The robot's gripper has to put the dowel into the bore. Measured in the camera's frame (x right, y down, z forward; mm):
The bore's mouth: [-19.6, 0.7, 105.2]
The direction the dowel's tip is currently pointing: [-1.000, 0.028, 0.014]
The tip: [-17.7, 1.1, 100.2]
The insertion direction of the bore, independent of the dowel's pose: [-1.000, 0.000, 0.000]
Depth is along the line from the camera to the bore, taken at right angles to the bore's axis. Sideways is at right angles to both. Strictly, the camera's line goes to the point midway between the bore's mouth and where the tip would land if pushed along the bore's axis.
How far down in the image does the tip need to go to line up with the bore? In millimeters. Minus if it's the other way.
0
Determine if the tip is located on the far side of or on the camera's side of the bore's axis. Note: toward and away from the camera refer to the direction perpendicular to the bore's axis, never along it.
Camera's side
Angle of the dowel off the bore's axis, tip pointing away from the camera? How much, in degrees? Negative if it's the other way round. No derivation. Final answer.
1
